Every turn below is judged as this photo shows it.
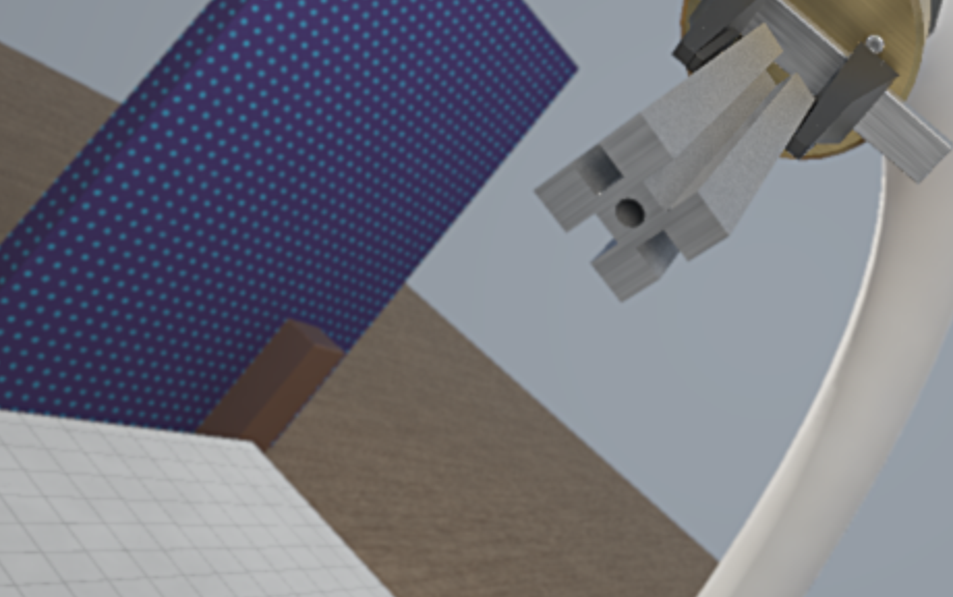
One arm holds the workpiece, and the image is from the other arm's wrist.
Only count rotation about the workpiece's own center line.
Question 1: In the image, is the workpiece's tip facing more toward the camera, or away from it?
toward

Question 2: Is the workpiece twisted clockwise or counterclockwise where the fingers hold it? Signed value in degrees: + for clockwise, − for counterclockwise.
17

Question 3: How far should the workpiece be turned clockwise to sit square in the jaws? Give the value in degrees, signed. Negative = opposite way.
-17
